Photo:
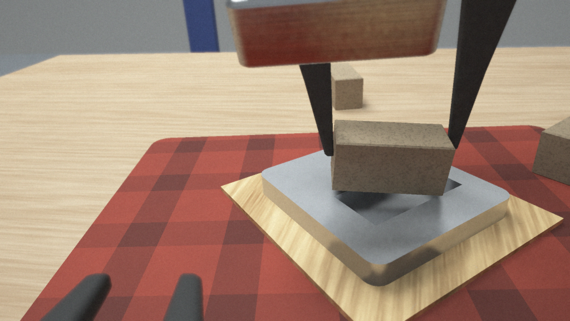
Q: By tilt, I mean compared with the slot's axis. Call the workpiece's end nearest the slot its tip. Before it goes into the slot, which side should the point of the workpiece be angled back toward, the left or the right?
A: It should be angled back toward the right.
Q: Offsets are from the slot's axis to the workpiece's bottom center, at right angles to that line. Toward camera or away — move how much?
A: 3.0 mm toward the camera.
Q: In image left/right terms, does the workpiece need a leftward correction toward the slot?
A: No
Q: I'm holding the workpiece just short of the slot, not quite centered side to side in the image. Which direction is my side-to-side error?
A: Leftward.
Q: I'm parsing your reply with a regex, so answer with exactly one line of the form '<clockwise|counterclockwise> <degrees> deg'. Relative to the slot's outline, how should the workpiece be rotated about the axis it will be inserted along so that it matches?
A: counterclockwise 36 deg
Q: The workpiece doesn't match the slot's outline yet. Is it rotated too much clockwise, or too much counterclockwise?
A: It's rotated too much clockwise.
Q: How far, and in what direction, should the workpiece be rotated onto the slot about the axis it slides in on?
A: 36 degrees counterclockwise
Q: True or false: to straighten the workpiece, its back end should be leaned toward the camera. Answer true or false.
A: false
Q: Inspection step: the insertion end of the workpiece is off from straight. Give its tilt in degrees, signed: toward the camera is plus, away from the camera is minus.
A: -5°
